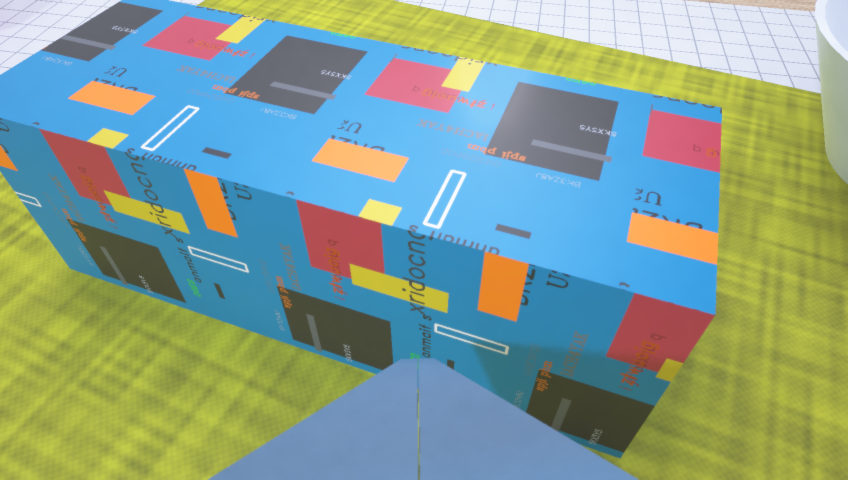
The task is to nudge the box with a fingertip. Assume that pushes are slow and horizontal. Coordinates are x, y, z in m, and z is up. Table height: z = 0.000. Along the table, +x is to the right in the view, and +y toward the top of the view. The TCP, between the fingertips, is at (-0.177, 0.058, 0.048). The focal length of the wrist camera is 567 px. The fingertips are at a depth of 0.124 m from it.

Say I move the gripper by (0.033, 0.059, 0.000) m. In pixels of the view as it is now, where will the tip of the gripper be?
(534, 206)

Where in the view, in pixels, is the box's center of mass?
(349, 199)

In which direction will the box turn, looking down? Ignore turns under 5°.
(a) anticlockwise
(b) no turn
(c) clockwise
a

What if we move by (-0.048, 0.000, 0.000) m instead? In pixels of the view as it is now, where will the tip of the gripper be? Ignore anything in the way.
(197, 395)

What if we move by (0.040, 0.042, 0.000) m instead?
(567, 251)

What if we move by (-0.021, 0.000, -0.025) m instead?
(334, 442)

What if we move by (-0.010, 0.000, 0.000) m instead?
(370, 395)

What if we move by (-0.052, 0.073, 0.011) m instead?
(241, 147)

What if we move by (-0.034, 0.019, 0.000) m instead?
(280, 321)

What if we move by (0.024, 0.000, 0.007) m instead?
(532, 380)

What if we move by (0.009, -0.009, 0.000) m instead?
(459, 435)
